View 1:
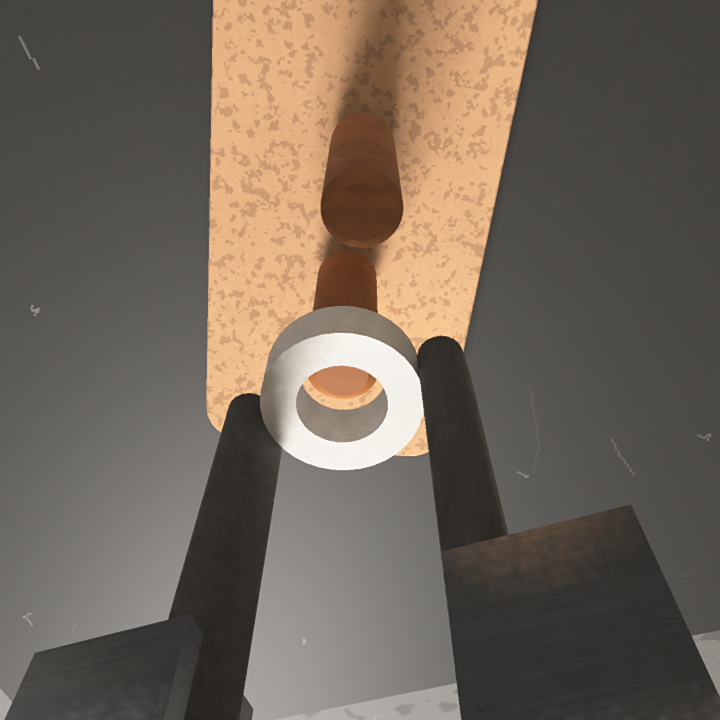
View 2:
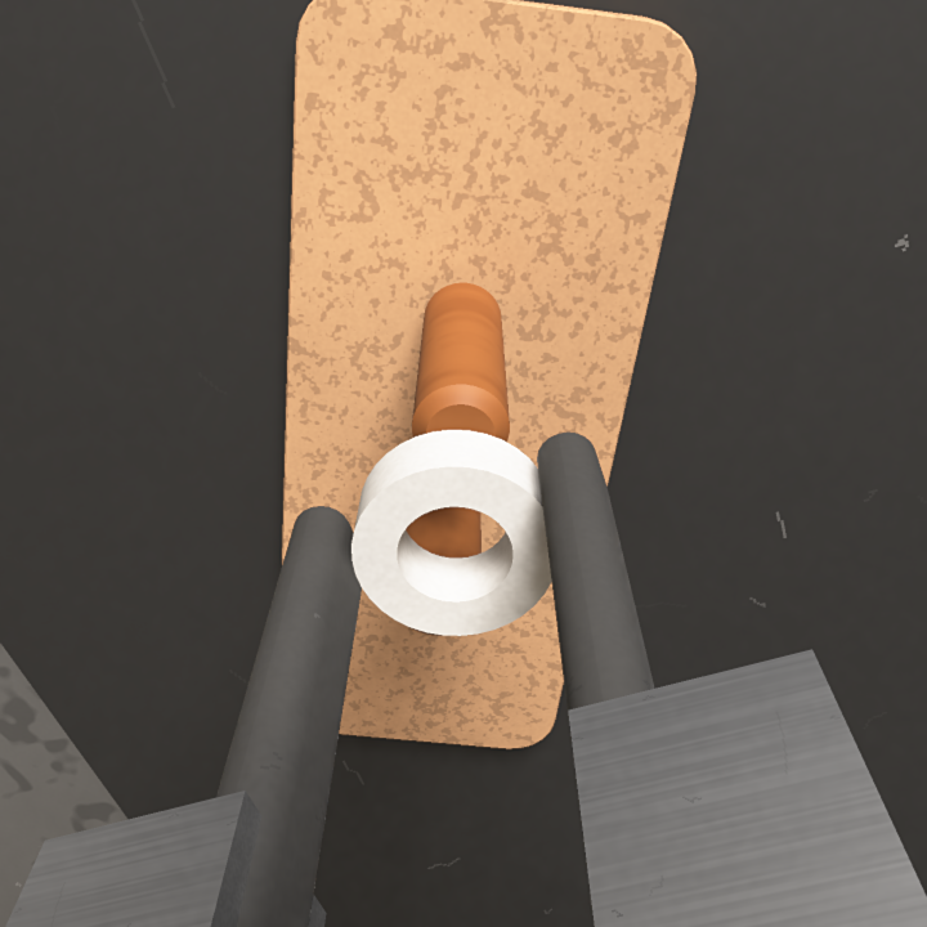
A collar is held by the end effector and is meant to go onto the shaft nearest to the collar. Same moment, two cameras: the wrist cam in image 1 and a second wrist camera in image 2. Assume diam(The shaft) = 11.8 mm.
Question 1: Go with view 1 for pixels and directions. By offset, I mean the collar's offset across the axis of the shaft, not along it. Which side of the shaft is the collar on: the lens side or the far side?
the lens side
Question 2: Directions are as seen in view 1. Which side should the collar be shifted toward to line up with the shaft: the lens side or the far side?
the far side
